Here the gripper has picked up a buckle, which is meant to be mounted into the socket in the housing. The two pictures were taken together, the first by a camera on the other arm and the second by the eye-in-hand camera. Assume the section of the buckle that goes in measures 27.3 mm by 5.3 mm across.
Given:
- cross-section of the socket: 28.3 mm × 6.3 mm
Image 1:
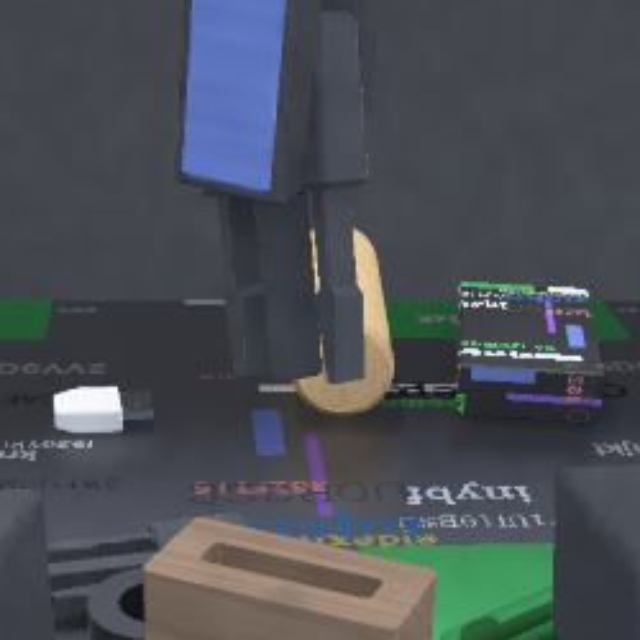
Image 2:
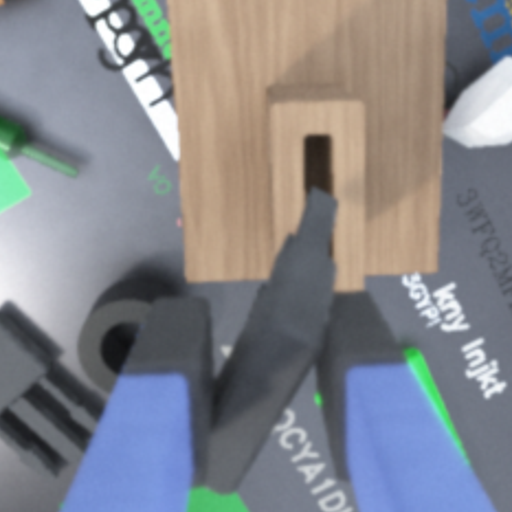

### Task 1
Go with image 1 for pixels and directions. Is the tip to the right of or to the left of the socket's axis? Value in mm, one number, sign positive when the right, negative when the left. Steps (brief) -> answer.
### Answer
Tip at (297, 376), socket at (290, 569)
Gap along the axis ≈ 28.8 mm
Pushed straight in, it lands at (293, 548)
Its miss has a component of 2.5 px to the right
Scale that way ≈ 6.5 px/mm
Offset = 2.5 / 6.5 = 0.4 mm
Answer: 0.4

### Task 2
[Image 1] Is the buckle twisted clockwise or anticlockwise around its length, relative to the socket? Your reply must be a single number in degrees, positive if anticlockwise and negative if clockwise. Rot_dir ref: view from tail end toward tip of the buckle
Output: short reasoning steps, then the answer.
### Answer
Across its tip, its midline runs from (283, 379) to (311, 374)
Matched to the socket, that would run from (290, 379) to (304, 374)
So it's rolled about 27° clockwise
Answer: -27

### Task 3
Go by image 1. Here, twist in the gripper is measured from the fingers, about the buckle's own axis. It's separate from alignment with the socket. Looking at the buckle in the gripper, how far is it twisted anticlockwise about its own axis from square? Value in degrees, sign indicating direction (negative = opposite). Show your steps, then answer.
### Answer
Across its tip, its midline runs from (283, 379) to (311, 374)
Square in the fingers, that would run from (290, 379) to (305, 374)
So it's rolled about 26° clockwise
Answer: -26

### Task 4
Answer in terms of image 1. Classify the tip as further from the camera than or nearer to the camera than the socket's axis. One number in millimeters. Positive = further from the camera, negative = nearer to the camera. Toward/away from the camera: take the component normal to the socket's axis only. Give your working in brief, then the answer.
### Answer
Image 1: tip at (297, 376), socket at (290, 569)
Image 2: tip at (296, 249), socket at (318, 201)
Let g be the gap along the axis, d the offset away from image 1's camera, and s the offset to the right in image 1
s ≈ 0.4 mm
In image 1 it looks 28.4 mm out along the axis: 0.87 g + 0.5 d = 28.4
In image 2 it looks -6.8 mm across the axis (right is positive): -1.0 d - 0.06 s = -6.8
Solving: g = 28.7 mm, d = 6.8 mm
Answer: 6.8

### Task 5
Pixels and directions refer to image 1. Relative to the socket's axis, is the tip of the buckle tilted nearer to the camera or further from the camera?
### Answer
nearer

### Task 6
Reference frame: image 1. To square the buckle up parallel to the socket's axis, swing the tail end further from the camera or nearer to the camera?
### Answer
nearer
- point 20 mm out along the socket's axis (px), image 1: (293, 450)
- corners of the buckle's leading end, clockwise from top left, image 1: (233, 375), (261, 370), (366, 378), (338, 384)
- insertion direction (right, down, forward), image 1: [-0.04, 0.89, 0.46]
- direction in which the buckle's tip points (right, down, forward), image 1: [0.08, 0.97, 0.22]
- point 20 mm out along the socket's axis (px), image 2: (327, 224)
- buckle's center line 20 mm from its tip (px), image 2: (279, 305)
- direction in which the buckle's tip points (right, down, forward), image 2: [0.13, -0.52, 0.85]
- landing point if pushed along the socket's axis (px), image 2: (288, 213)
